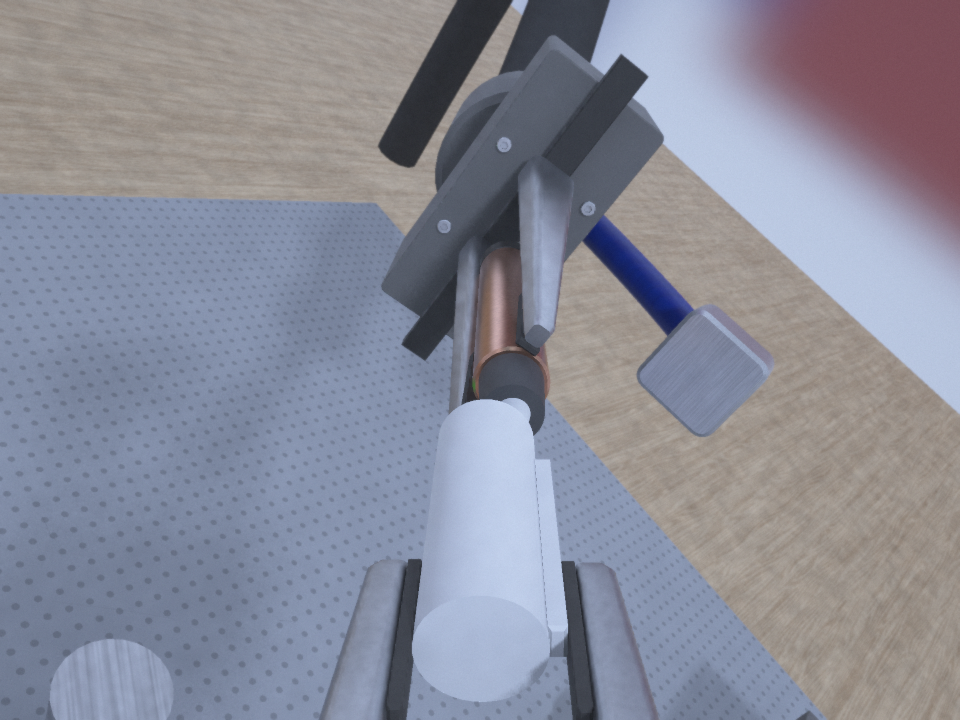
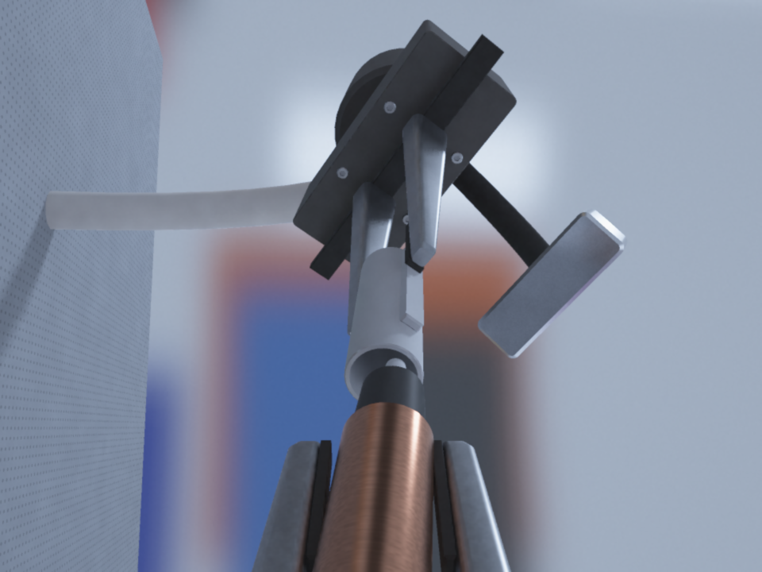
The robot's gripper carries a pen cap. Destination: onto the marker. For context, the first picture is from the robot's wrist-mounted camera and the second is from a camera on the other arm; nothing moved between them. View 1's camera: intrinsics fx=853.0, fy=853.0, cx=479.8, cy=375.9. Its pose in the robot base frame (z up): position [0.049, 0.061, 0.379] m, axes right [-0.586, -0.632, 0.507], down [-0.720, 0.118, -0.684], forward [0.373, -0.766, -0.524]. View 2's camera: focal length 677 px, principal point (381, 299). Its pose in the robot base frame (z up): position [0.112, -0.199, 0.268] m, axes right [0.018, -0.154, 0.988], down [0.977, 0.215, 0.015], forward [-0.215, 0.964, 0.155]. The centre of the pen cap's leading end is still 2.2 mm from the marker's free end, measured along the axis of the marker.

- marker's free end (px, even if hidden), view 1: (513, 437)
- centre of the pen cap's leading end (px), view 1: (486, 441)
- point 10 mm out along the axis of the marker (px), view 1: (514, 463)
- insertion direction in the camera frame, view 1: [0.02, -0.39, 0.92]
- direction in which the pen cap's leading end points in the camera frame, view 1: [0.02, -0.43, 0.90]
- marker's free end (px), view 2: (395, 366)
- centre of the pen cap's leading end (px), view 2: (383, 377)
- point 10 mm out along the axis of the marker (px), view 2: (398, 343)
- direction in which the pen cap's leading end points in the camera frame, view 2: [-0.04, 0.45, -0.89]
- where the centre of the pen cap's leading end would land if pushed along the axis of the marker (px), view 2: (382, 383)
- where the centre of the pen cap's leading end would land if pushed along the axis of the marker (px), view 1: (486, 435)
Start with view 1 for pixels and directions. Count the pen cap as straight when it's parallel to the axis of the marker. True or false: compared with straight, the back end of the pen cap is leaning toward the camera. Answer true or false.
false
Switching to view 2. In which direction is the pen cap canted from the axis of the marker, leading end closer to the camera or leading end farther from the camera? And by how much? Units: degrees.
farther, 1 degree
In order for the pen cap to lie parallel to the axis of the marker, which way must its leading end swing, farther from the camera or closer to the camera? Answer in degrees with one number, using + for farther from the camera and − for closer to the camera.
-1
